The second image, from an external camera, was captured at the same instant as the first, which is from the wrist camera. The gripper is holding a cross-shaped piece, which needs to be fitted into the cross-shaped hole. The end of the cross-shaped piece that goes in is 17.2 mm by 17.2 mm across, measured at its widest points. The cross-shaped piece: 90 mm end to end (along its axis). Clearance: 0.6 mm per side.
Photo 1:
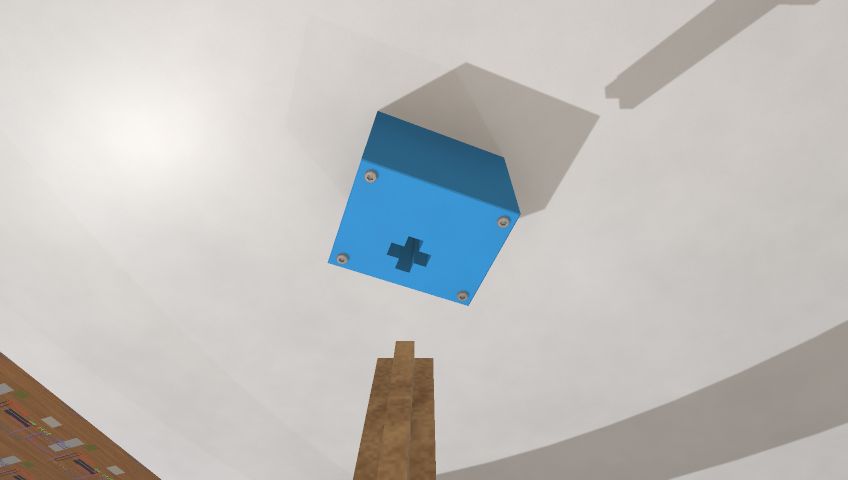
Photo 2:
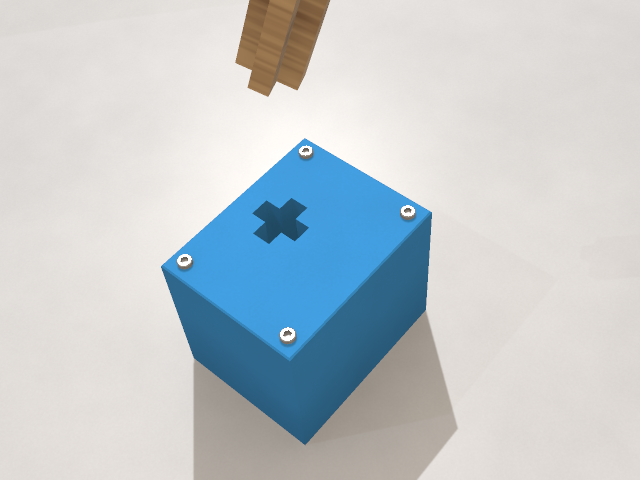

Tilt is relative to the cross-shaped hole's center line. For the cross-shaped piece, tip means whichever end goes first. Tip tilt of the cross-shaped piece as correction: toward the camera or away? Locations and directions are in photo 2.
As correction, the tip should be tilted 10° toward the camera.
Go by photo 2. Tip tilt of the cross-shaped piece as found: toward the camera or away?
As found, the tip is tilted 10° away from the camera.
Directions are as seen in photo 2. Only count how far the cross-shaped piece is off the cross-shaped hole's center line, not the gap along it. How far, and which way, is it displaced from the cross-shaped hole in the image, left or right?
4 mm right
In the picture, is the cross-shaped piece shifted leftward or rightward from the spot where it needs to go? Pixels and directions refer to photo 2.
It's shifted rightward.
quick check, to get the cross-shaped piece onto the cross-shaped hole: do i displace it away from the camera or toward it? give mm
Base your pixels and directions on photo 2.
away from the camera, 5 mm
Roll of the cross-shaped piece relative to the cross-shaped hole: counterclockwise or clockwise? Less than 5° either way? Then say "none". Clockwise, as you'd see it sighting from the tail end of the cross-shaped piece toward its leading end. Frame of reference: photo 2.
counterclockwise
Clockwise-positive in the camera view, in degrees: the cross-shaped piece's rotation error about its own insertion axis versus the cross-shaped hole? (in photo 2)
-21°
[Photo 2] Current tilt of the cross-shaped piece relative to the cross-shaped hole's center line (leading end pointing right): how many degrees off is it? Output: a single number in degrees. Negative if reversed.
-16
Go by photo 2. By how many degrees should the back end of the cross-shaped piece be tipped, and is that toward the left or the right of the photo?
16°, toward the left.
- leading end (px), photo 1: [405, 366]
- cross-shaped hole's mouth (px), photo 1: [408, 254]
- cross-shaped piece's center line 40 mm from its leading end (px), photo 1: [397, 457]
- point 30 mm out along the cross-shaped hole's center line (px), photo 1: [404, 300]
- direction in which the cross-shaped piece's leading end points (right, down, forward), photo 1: [0.01, -0.25, 0.97]
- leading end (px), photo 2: [270, 69]
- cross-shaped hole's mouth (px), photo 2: [280, 220]
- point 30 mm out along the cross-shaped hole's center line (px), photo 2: [270, 156]
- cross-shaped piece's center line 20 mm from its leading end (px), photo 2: [285, 14]
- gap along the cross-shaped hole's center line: 67 mm
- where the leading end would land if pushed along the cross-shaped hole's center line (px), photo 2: [293, 230]
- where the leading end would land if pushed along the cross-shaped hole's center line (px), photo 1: [414, 244]
